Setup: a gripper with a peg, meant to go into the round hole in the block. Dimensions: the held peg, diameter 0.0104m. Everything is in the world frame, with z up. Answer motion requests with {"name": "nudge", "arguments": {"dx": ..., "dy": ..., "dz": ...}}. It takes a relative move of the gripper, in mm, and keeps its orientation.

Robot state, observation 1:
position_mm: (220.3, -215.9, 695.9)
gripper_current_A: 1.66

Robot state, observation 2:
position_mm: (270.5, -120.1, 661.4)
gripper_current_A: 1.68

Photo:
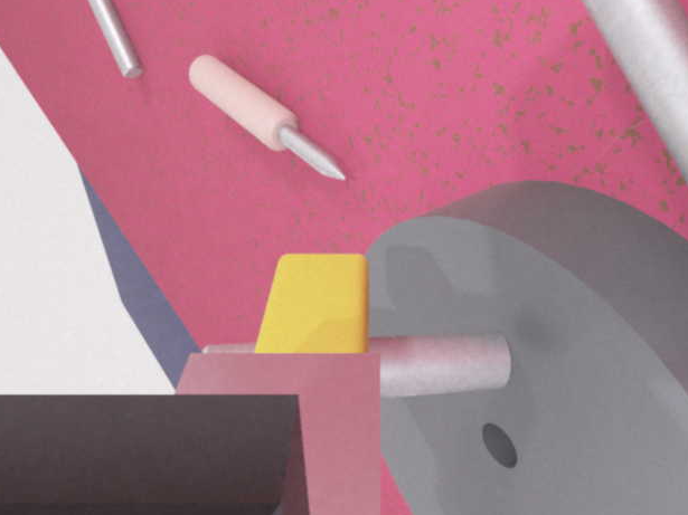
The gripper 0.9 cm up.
{"name": "nudge", "arguments": {"dx": 0.0, "dy": 0.0, "dz": 9.0}}
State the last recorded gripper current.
1.68 A
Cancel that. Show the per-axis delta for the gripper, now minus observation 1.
(50.2, 95.8, -34.5)
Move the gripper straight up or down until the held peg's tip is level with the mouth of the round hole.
{"name": "nudge", "arguments": {"dx": 0.0, "dy": 0.0, "dz": -4.8}}
